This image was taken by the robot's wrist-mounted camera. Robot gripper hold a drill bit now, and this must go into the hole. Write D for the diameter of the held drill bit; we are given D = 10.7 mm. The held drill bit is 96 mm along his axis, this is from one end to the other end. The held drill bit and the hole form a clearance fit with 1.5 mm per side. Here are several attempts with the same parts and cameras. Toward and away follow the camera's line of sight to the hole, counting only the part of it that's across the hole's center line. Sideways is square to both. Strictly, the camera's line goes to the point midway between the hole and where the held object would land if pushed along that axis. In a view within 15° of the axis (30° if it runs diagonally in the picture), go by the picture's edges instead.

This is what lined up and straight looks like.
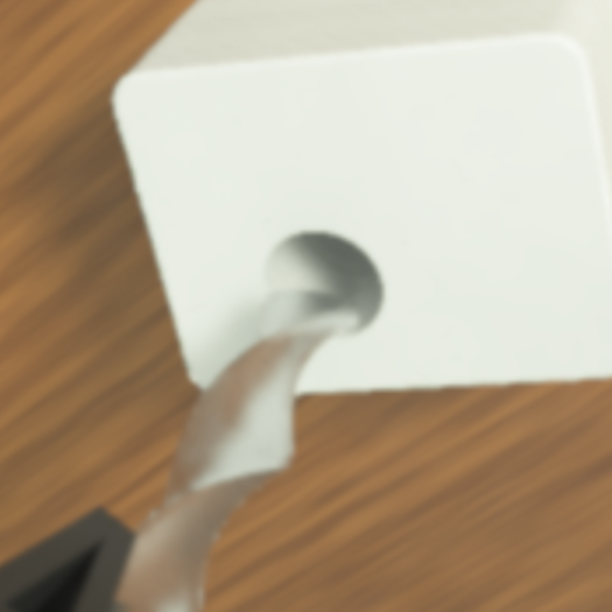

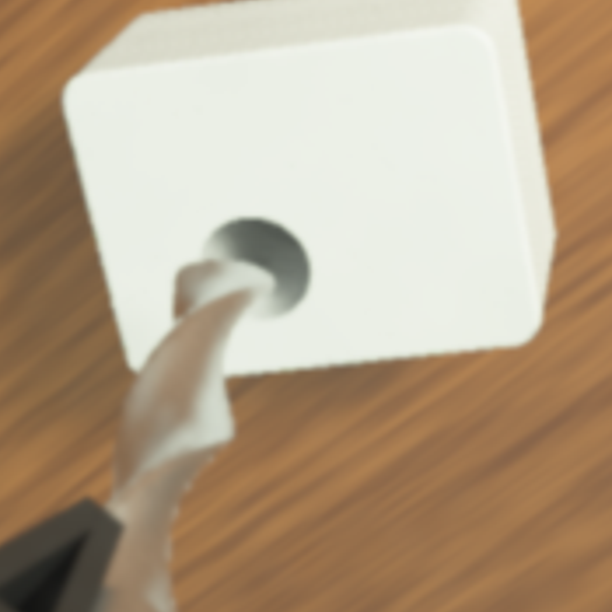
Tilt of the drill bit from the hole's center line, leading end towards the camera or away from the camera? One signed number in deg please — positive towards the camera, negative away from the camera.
5

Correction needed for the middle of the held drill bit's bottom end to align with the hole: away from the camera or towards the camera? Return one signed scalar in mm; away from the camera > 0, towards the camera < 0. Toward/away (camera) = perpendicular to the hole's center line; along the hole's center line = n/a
9
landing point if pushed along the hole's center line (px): [269, 202]

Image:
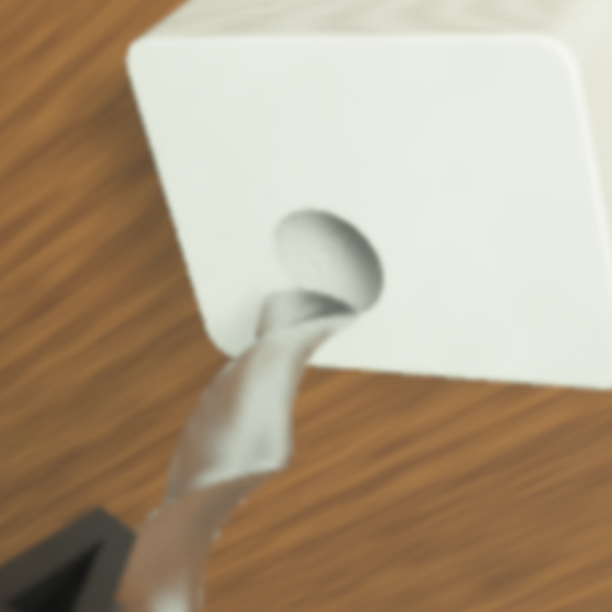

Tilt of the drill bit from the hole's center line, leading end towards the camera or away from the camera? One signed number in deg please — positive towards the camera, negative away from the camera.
-11

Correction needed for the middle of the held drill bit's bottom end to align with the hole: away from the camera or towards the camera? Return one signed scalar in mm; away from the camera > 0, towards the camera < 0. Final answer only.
-3
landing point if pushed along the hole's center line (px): [325, 291]

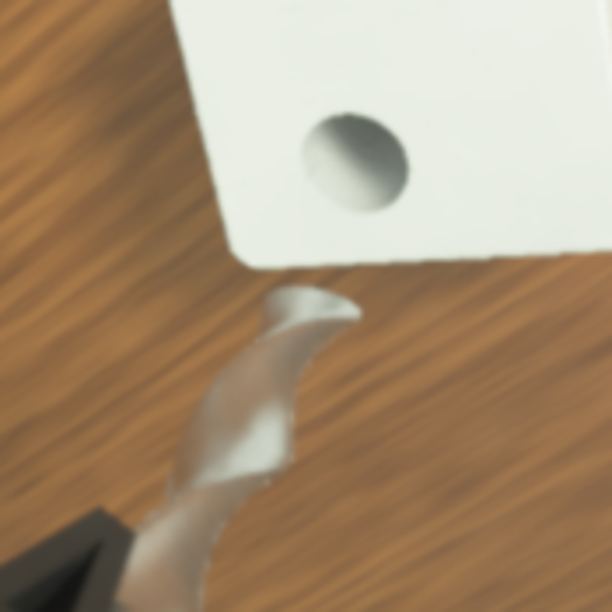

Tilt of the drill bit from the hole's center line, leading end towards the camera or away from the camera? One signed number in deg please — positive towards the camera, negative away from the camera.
0

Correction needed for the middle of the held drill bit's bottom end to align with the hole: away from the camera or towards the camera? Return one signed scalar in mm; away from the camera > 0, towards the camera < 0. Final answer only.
-1
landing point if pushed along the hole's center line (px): [379, 184]

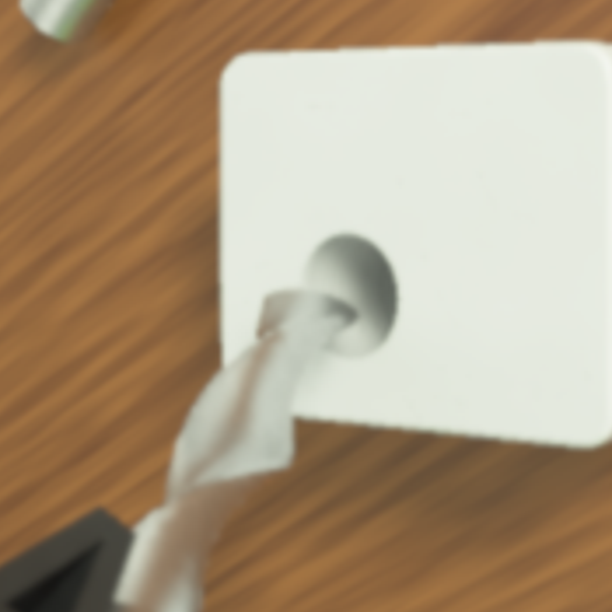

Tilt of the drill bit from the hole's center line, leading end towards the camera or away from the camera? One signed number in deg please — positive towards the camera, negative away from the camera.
-18

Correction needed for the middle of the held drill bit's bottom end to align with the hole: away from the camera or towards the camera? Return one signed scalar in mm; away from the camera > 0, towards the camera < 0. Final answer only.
-2
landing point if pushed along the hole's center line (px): [338, 305]

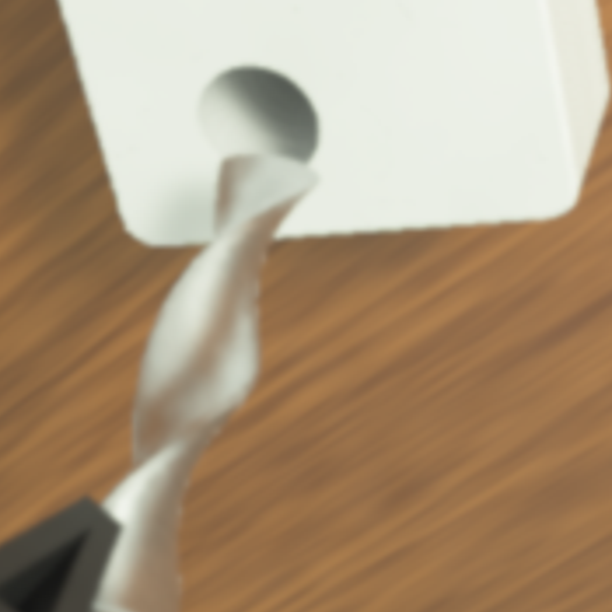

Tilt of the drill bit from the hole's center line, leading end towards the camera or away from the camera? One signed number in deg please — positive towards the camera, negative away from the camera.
15
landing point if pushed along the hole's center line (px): [295, 133]

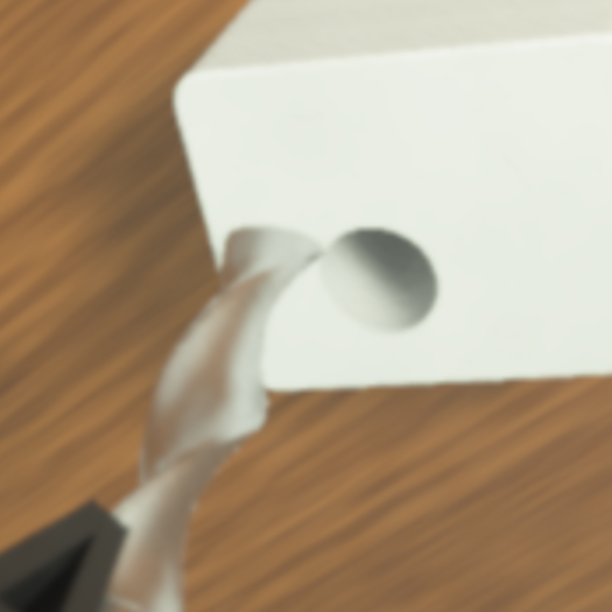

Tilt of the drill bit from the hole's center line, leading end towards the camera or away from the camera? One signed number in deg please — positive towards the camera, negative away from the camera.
6

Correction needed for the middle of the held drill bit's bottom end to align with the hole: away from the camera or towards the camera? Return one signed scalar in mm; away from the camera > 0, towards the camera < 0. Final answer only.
4
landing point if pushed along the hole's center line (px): [301, 200]

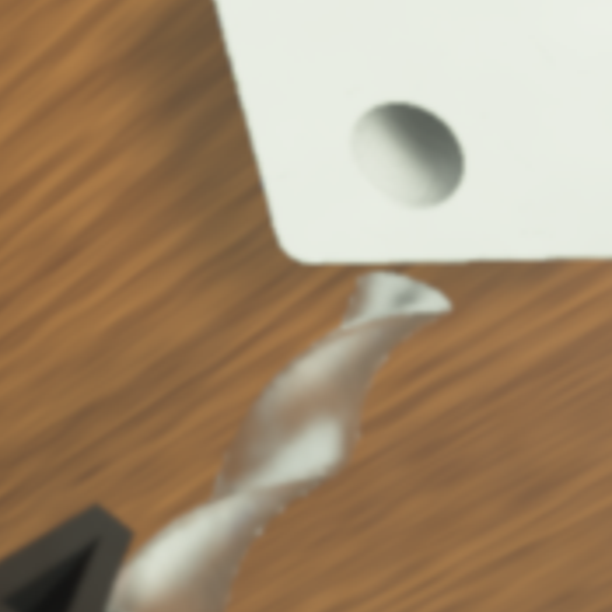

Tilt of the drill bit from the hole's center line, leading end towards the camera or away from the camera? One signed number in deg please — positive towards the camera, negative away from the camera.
5

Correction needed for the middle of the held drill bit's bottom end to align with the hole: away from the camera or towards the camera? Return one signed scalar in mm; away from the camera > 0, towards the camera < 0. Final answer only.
-3
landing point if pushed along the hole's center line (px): [453, 211]
